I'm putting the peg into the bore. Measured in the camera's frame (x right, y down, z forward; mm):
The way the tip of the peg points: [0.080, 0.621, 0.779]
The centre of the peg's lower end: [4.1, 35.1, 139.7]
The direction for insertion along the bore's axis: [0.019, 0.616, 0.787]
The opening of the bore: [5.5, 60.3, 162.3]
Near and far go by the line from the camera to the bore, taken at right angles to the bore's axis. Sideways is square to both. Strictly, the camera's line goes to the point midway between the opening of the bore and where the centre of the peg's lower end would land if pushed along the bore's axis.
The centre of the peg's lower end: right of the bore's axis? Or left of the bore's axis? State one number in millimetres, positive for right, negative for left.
-1

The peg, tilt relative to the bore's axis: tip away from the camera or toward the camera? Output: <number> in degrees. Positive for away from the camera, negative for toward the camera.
0

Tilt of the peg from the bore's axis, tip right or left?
Right

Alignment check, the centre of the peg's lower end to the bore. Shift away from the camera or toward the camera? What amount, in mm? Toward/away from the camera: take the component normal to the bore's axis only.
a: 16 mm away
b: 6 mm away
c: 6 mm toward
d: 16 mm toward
c
